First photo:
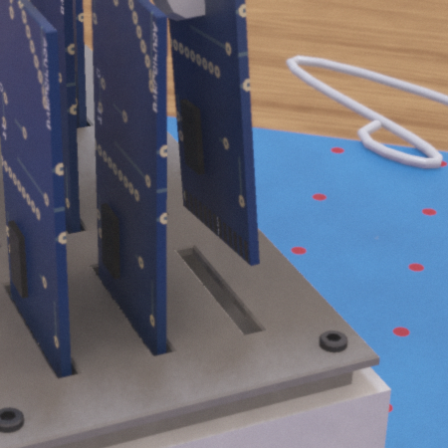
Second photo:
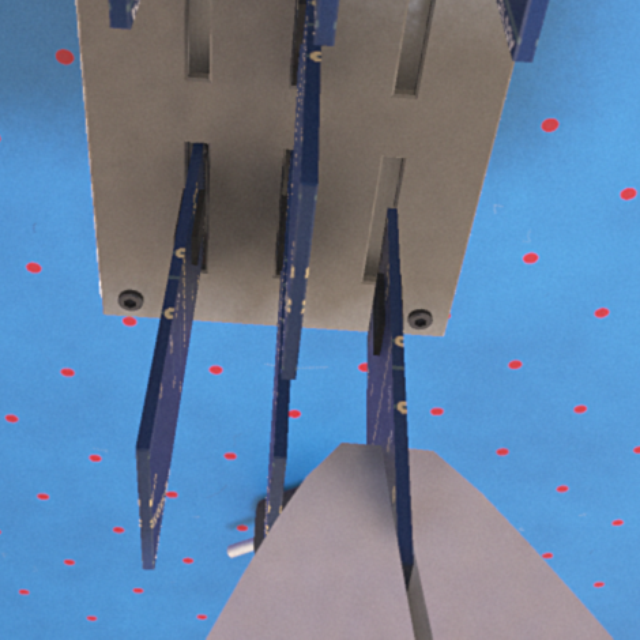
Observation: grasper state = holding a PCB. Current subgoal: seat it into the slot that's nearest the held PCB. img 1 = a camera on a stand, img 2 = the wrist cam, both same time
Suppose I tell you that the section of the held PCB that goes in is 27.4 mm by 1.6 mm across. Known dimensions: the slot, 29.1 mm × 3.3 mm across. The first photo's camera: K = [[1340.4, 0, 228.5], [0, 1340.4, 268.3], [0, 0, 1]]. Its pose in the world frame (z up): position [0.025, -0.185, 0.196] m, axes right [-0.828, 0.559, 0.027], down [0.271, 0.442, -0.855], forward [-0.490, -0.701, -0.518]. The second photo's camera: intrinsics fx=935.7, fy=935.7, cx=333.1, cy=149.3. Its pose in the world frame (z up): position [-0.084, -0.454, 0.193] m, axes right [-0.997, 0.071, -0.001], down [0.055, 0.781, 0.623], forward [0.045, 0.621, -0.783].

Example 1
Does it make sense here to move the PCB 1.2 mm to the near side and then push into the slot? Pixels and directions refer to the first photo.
No. That move goes the wrong way. Swing the PCB's tail end 5° right and 5° to the near side, pivoting on its tip. Shift the PCB 1.2 mm to the far side. Then slide it straight in.
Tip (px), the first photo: (219, 234)
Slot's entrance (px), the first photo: (217, 287)
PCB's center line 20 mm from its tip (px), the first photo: (211, 120)
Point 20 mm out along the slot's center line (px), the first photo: (220, 182)
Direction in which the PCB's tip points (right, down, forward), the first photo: [0.06, 0.90, 0.44]
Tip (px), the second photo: (381, 275)
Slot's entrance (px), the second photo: (381, 224)
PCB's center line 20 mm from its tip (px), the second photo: (383, 364)
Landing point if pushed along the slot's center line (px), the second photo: (378, 229)
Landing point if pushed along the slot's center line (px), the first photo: (218, 290)
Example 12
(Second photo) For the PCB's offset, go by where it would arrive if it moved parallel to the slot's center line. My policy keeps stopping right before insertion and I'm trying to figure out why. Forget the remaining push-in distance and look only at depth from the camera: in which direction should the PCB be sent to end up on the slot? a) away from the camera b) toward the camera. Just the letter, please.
b
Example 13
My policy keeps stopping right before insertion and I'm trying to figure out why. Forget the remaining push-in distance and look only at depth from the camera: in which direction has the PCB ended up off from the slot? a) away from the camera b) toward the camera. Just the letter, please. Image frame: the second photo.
a
